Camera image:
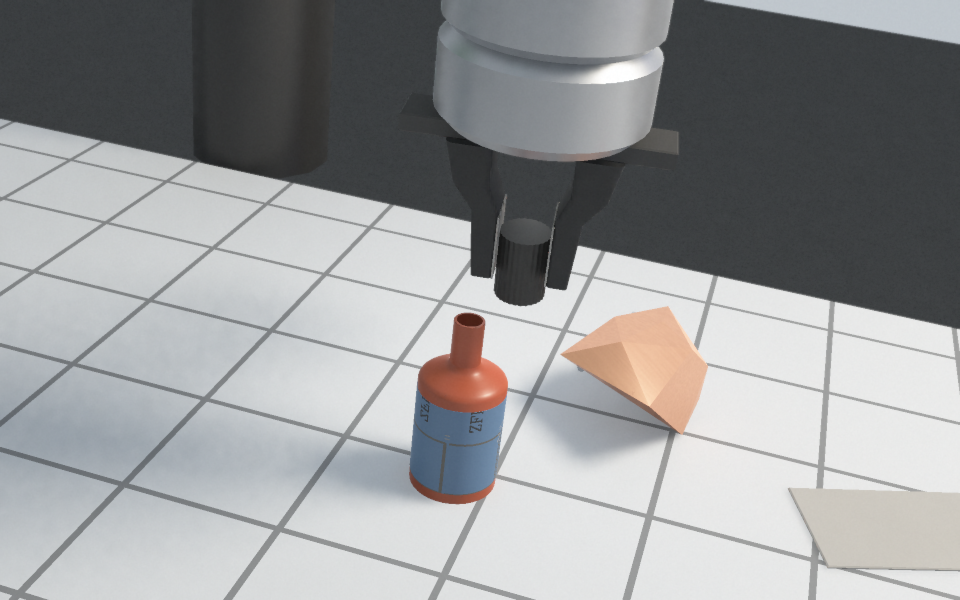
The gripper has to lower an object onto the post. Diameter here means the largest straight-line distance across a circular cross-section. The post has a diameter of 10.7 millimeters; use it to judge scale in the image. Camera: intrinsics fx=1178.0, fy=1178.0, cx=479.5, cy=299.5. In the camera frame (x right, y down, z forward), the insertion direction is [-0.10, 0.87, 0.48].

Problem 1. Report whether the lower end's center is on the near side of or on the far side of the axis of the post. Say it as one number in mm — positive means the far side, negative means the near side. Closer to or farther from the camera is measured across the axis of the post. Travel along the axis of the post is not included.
6.7
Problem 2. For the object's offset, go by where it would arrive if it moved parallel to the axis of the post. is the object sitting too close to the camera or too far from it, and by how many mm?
too far from the camera, 6.7 mm
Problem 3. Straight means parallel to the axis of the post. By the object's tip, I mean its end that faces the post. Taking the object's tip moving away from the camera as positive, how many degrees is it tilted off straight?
5°
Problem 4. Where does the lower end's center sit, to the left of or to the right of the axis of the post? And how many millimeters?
right, 15.2 mm
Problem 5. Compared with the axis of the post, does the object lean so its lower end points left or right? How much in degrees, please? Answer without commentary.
right, 1 degree
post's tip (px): (469, 320)
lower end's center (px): (519, 291)
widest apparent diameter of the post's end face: 32 px
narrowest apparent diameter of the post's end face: 16 px
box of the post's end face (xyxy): [453, 312, 485, 328]
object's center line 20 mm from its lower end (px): (524, 240)
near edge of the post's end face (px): (468, 327)
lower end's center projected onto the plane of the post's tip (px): (515, 315)
